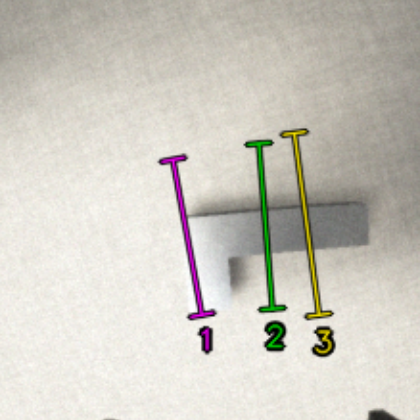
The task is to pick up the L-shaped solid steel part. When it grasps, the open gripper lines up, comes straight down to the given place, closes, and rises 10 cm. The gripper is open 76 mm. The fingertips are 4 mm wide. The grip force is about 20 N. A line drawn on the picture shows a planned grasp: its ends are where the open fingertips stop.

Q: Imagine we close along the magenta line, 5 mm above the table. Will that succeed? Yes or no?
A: No
